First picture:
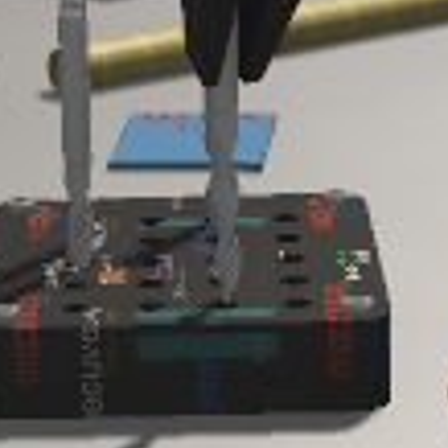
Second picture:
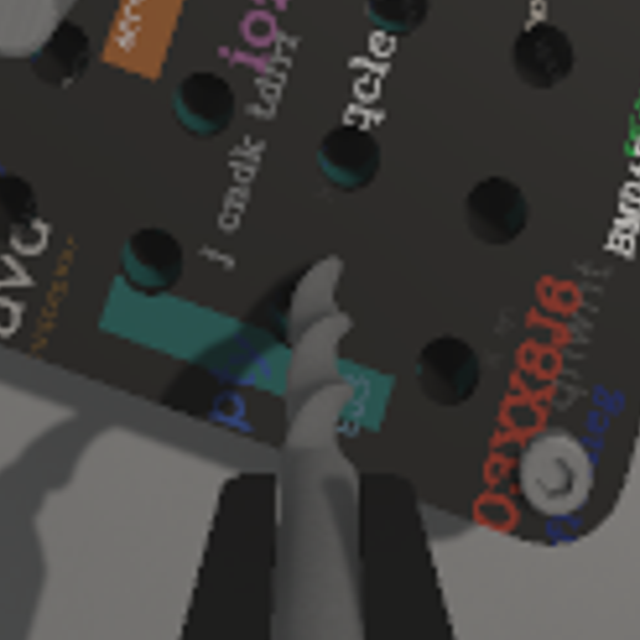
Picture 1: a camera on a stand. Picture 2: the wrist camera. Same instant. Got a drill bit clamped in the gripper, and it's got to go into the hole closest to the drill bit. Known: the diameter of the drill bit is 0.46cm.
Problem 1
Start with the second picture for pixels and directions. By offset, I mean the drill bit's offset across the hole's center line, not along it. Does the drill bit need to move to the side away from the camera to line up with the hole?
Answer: Yes

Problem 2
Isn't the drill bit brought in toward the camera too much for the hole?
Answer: Yes

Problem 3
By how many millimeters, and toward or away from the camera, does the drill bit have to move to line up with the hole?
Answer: 2.4 mm away from the camera.

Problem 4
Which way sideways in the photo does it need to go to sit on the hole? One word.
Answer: left

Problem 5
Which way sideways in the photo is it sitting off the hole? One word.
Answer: right

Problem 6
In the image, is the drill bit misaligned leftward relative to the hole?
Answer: No
